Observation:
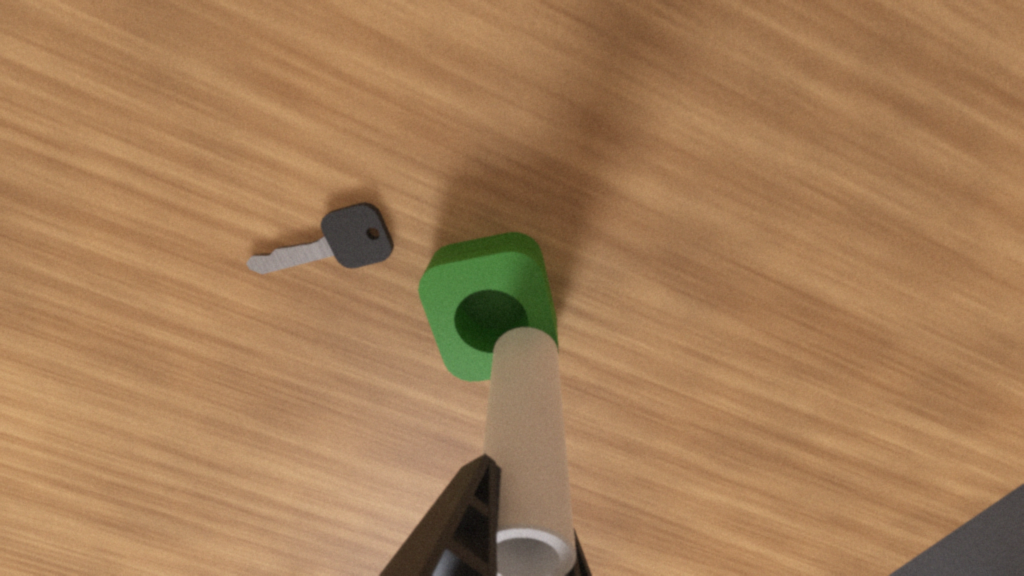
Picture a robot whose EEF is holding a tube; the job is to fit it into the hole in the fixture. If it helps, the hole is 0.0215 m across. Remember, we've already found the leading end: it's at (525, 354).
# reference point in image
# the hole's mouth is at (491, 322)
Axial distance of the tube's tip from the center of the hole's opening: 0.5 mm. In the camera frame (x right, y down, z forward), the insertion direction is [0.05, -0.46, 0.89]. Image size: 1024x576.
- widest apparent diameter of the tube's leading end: 64 px
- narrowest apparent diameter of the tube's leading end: 51 px
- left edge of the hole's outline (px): (454, 318)
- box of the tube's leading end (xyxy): [493, 327, 557, 378]
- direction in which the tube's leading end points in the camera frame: [0.03, -0.48, 0.87]
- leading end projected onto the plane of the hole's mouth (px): (525, 353)
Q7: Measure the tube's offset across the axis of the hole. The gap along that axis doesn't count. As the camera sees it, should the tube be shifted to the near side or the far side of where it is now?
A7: the near side
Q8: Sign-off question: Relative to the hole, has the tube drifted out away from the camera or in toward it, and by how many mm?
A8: Out away from the camera, 9.4 mm
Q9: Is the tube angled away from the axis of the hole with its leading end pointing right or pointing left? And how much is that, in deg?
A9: left, 1°
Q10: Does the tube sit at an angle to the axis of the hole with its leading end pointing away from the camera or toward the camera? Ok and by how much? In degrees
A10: toward, 1°
